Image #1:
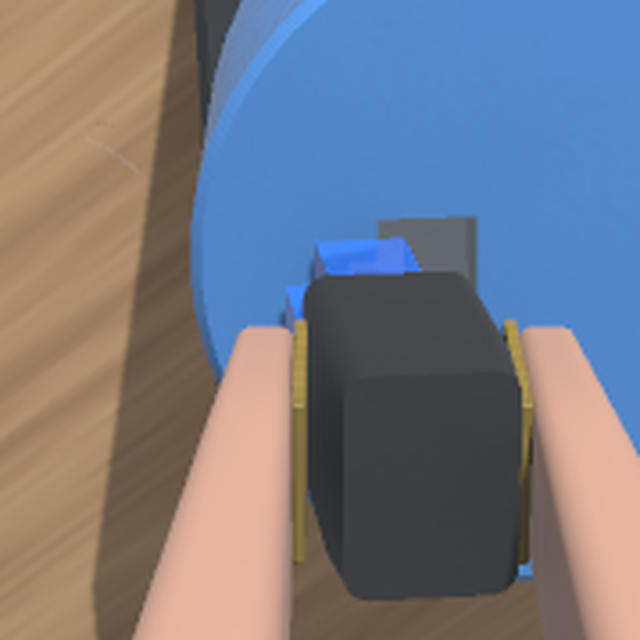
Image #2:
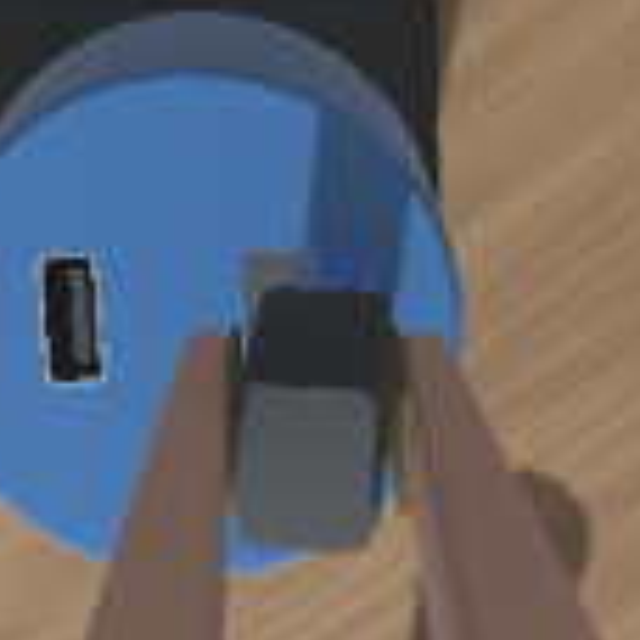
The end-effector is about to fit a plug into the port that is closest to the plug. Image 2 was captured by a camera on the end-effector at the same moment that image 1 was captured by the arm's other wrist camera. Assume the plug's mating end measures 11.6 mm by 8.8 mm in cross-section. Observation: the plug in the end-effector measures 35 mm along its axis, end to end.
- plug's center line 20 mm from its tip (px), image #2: (321, 392)
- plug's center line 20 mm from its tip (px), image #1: (397, 405)
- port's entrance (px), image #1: (428, 296)
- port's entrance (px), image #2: (284, 312)
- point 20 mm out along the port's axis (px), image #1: (440, 402)
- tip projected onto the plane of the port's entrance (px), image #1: (359, 310)
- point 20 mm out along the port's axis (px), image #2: (287, 388)
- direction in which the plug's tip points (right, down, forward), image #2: [0.11, -0.41, 0.91]
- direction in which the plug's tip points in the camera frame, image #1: [-0.11, -0.32, 0.94]
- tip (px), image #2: (338, 304)
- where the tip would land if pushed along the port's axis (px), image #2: (337, 301)

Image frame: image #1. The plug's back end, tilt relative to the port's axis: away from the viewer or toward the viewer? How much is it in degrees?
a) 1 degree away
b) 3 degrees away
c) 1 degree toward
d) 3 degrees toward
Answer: d

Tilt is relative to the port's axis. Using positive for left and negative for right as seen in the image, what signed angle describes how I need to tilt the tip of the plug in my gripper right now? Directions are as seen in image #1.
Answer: -7°

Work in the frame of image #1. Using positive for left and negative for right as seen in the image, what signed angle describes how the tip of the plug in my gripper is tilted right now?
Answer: 7°

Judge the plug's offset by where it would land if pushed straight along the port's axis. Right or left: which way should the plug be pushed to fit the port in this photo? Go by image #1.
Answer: It should be pushed to the right.

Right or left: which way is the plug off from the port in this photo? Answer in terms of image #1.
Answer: It's off to the left.
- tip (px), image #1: (359, 314)

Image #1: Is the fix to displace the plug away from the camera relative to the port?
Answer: No
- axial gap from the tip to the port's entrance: 0.8 mm

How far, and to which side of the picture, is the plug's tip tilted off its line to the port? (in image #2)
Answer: 7° to the right

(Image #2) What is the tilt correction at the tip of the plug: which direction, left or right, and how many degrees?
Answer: Left, 7°

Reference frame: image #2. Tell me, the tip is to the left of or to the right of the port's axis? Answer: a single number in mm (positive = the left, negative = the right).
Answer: -5.2

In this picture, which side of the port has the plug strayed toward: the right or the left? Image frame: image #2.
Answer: It has strayed toward the right.
